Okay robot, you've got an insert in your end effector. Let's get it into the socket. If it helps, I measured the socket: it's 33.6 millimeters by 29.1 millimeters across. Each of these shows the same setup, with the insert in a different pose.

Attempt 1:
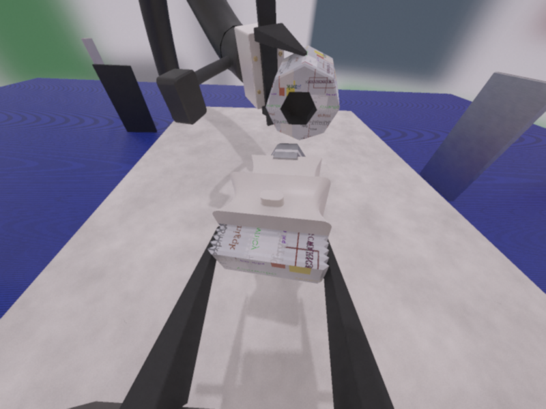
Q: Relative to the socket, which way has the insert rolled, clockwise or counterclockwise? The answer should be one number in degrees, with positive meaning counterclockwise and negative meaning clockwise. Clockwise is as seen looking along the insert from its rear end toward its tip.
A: 1.7
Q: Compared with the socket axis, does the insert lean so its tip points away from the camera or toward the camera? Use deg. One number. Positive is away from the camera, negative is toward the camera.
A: 0.0
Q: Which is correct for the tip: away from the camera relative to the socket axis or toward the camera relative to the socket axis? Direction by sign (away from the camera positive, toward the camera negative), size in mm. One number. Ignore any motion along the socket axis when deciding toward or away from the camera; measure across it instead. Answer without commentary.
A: 15
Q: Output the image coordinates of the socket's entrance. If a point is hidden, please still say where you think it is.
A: [298, 109]
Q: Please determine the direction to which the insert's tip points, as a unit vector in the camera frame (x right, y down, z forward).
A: [0.17, -0.79, 0.59]

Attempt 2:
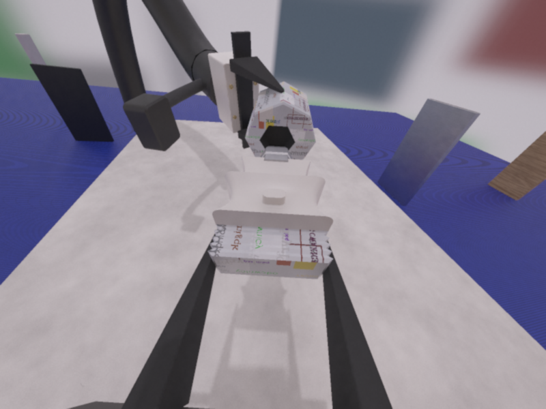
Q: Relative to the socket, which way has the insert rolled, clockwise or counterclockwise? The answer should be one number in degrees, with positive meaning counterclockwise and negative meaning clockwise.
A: 0.0
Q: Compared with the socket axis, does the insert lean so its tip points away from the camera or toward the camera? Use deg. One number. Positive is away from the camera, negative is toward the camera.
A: 0.0
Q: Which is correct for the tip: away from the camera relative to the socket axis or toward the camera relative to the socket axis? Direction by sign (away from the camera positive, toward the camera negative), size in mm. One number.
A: 0
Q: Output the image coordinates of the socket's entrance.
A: [277, 141]
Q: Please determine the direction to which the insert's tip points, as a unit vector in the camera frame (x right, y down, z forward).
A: [0.05, -0.76, 0.64]

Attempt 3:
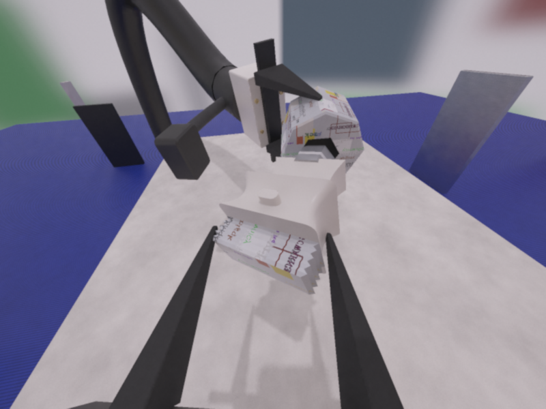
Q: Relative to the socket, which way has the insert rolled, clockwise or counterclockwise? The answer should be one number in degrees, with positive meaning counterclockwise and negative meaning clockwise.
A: 11.1
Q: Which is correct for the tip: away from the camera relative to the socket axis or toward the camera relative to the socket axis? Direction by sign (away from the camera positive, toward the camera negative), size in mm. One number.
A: -2
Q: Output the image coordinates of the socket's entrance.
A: [318, 155]
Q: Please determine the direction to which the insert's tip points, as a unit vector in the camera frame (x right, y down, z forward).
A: [0.46, -0.73, 0.50]

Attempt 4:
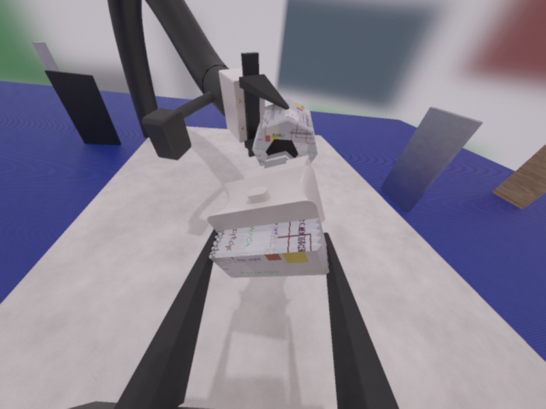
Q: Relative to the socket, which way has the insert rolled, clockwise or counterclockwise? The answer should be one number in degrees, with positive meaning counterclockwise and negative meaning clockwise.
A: 22.1
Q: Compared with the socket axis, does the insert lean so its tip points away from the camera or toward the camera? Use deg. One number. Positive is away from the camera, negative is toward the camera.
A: 3.3
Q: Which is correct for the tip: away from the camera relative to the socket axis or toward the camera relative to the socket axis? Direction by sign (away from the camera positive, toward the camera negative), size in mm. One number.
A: -8
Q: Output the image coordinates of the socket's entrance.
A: [281, 152]
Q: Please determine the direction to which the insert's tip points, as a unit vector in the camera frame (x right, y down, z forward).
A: [0.12, -0.70, 0.70]
